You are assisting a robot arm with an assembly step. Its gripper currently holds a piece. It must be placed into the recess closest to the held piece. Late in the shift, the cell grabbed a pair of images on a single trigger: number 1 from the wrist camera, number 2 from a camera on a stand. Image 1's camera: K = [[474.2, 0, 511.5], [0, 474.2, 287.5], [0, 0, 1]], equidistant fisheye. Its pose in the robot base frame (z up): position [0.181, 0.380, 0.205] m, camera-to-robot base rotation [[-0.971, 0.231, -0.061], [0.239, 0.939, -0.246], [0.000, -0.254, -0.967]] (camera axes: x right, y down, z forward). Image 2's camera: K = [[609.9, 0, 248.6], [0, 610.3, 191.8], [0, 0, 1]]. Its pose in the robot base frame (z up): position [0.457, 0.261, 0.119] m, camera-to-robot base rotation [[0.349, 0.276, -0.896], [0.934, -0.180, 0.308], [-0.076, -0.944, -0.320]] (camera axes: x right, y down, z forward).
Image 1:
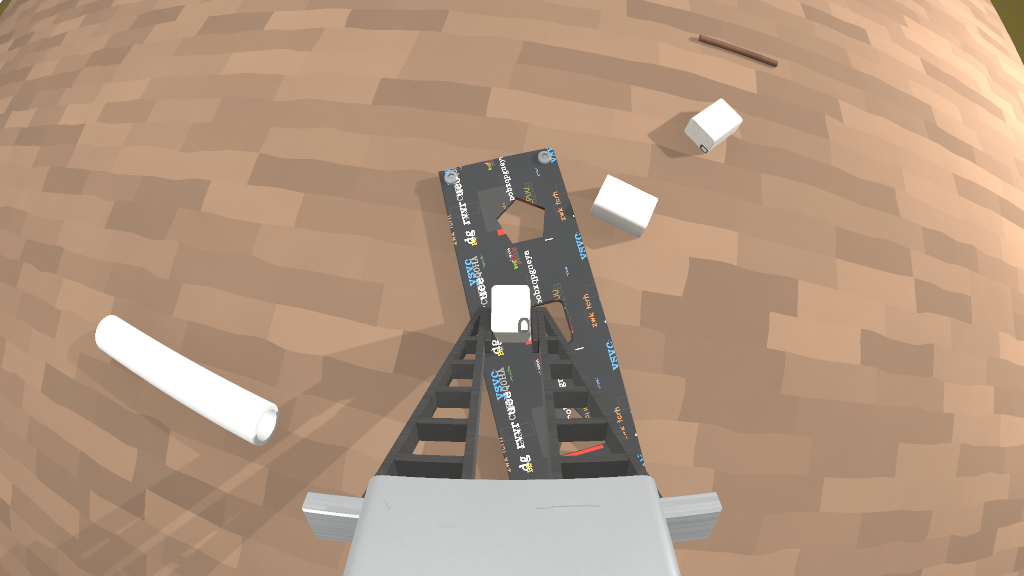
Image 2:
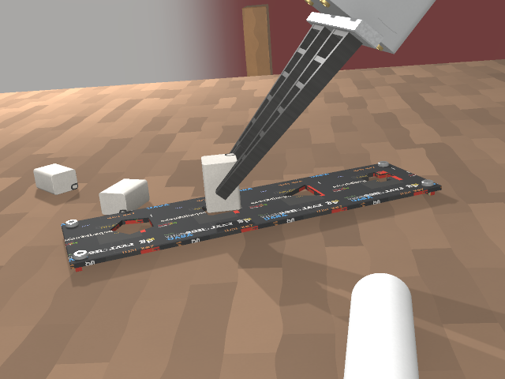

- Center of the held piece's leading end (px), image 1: (514,321)
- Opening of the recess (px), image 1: (550,323)
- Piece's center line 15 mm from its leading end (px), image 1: (512,314)
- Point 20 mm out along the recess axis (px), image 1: (554,314)
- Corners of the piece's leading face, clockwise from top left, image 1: (497,301), (530,300), (530,342), (497,342)
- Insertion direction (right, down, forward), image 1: [0.00, 0.25, 0.97]
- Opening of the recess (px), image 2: (221,207)
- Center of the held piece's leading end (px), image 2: (223,206)
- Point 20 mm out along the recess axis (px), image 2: (218,172)
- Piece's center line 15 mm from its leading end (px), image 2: (220,179)
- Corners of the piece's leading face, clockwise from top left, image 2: (205,203), (238,199), (241,209), (207,213)
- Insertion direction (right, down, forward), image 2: [0.08, 0.94, 0.32]
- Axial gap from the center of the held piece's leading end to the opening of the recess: 6.4 mm
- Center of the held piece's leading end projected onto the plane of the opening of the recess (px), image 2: (224,217)
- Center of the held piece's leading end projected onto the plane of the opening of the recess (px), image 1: (514,324)
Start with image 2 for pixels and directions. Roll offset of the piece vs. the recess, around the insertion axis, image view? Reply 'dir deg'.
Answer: cw 14
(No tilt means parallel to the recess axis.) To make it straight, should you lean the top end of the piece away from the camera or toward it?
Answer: away
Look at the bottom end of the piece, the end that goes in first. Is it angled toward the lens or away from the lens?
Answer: away
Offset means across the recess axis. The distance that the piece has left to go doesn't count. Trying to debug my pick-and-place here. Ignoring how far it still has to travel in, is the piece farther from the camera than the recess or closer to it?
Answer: Closer
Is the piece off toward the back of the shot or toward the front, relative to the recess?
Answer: Toward the front
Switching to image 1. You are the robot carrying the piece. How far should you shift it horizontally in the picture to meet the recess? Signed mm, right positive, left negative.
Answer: +15.6 mm
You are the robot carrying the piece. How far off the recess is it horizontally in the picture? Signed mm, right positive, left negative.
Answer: -15.6 mm
